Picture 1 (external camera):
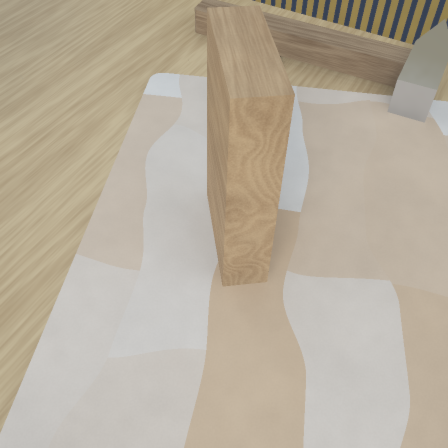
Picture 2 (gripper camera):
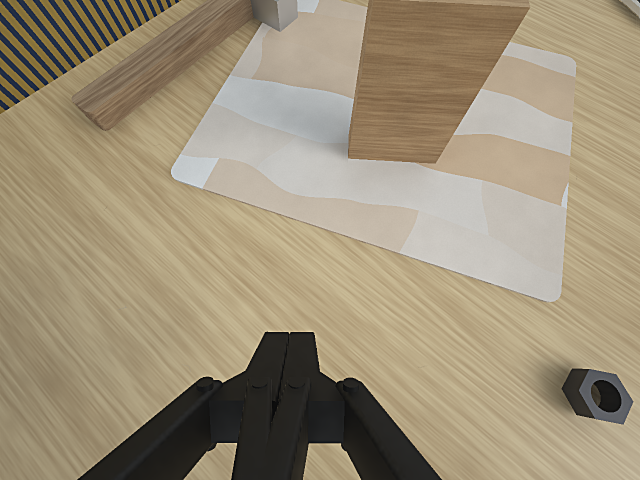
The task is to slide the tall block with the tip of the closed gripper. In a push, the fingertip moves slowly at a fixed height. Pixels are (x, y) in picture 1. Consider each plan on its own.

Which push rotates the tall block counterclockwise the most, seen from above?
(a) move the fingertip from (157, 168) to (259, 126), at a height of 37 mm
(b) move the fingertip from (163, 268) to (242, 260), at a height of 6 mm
(b)
